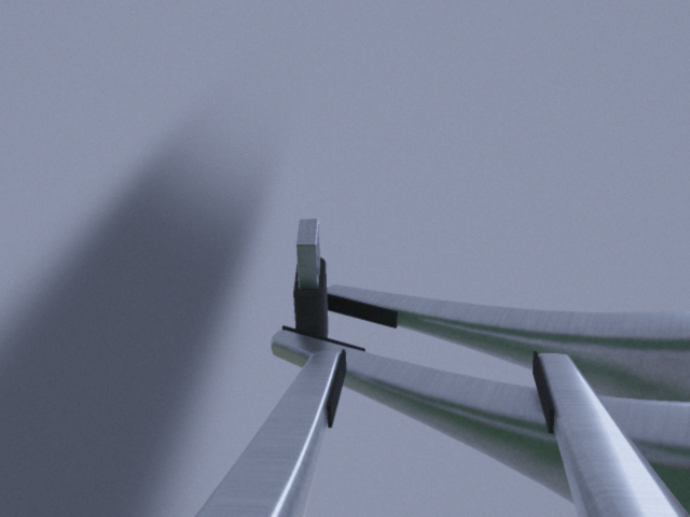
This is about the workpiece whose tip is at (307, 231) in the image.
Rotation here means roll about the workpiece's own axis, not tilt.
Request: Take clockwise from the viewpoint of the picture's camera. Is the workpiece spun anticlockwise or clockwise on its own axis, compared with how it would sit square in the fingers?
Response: Anticlockwise
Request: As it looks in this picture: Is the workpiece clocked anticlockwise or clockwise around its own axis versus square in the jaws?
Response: Anticlockwise
